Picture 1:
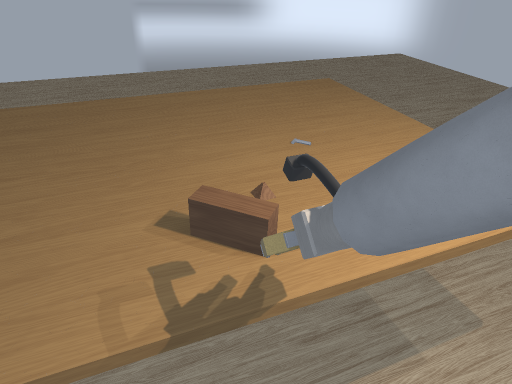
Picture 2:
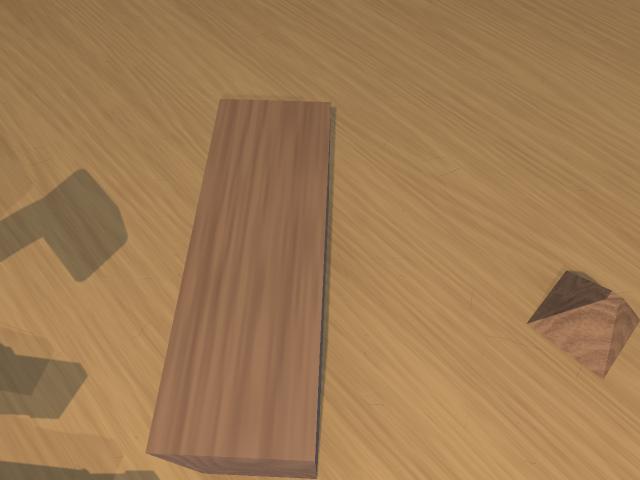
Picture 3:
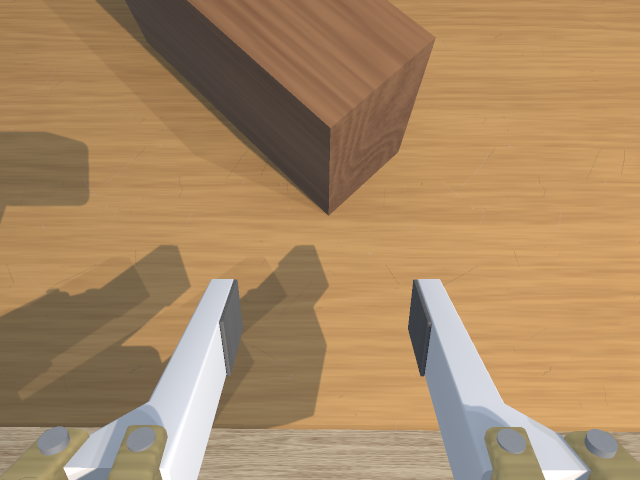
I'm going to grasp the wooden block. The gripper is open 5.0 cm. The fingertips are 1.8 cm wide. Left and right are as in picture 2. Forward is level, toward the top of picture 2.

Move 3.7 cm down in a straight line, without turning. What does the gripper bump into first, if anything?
Nothing
